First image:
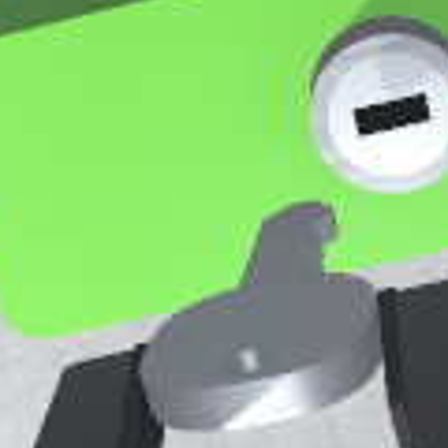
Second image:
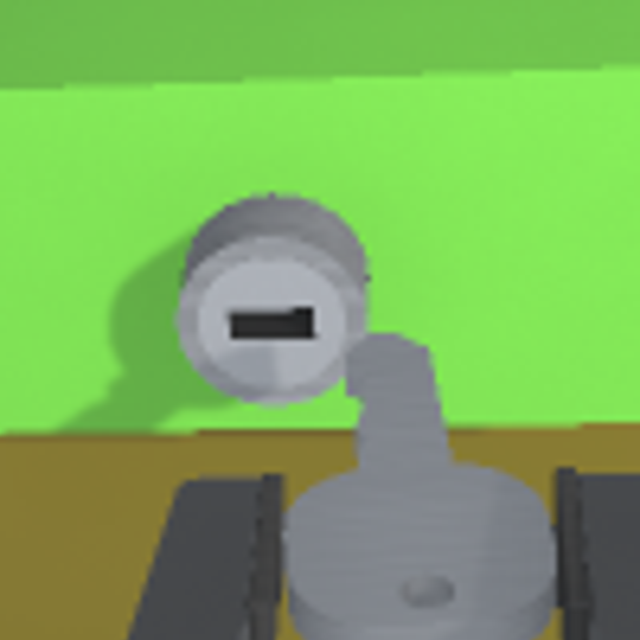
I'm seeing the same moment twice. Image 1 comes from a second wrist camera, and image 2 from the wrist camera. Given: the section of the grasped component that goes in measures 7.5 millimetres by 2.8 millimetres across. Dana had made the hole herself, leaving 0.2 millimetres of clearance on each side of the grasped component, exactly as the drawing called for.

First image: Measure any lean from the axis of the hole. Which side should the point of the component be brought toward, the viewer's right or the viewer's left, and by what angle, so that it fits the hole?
The viewer's left, 5.9°

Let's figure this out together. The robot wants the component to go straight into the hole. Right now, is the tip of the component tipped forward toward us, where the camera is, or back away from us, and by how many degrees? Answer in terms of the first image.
Forward toward us, 1.6 degrees.

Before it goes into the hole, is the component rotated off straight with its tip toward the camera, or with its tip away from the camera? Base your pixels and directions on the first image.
It's rotated with its tip toward the camera.

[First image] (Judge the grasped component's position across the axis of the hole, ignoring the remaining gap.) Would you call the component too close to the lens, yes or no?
No

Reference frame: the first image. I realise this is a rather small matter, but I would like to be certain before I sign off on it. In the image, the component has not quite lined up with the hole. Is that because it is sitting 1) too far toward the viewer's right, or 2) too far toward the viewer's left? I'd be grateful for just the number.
2

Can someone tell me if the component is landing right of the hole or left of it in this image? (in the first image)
It's landing left of it.
